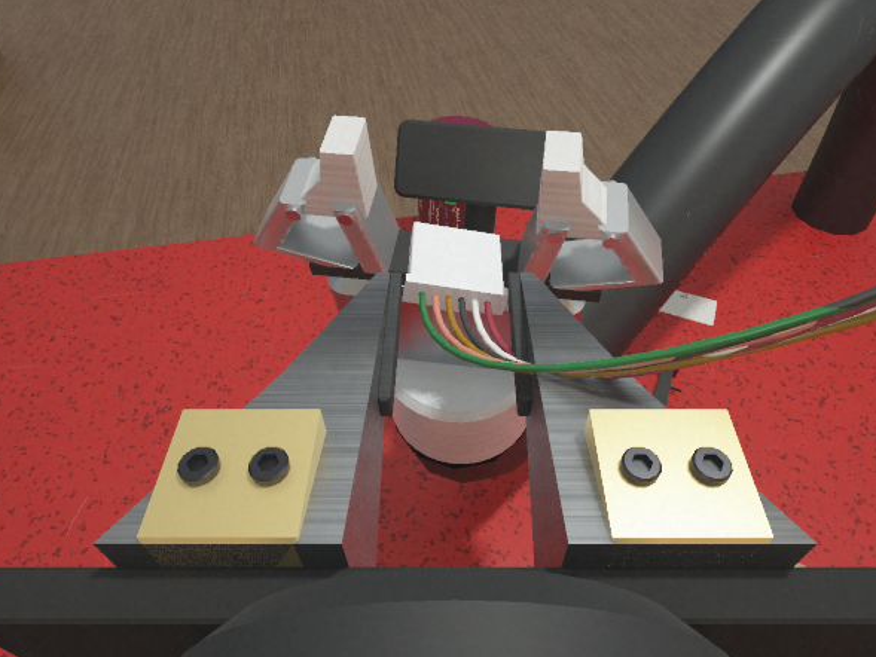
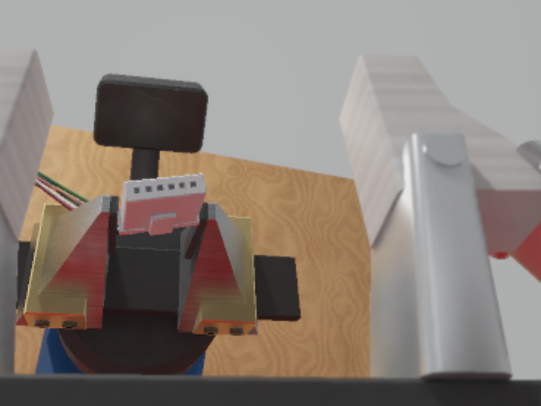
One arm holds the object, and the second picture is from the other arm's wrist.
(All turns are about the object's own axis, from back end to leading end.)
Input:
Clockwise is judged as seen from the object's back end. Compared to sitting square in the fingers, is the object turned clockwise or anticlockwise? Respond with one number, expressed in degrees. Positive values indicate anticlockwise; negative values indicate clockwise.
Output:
-11

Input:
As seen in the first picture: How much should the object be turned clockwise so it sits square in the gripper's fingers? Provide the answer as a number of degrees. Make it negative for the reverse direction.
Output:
-11

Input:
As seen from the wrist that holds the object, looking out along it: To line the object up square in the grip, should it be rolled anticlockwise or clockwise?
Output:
Anticlockwise

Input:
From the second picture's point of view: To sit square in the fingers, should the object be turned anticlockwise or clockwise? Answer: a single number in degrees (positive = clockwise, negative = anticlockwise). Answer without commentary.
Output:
11
